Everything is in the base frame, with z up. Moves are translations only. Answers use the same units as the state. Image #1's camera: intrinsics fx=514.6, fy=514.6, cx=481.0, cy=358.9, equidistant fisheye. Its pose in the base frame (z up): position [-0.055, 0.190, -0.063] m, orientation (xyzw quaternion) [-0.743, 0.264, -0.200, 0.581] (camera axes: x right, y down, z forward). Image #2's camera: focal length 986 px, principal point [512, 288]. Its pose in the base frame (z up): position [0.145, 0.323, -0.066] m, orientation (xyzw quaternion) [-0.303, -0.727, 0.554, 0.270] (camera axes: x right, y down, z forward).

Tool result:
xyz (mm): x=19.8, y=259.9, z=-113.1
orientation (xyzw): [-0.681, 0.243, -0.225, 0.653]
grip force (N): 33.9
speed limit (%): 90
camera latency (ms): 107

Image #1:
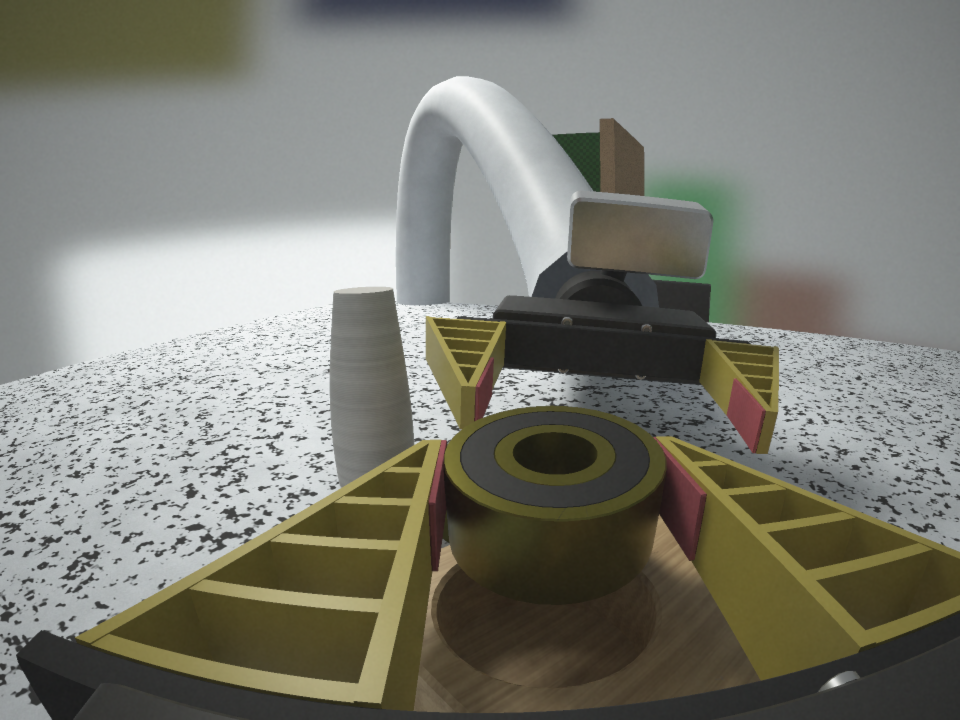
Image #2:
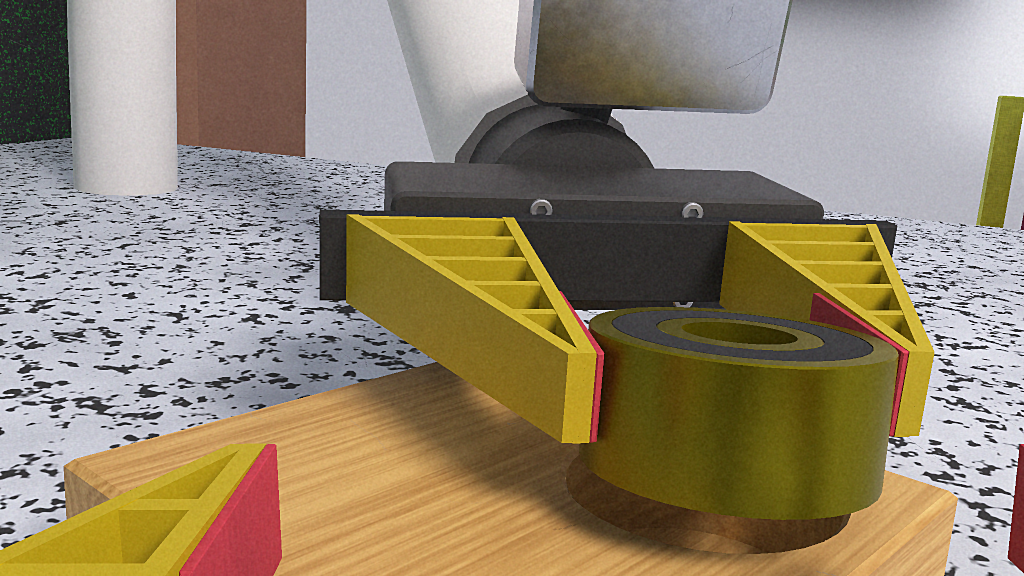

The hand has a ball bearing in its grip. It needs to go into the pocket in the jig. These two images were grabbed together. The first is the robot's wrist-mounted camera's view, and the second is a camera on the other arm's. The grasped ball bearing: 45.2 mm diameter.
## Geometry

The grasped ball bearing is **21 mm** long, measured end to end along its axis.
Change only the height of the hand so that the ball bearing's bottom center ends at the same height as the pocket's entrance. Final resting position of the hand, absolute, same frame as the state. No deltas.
x=19.8, y=259.9, z=-122.4
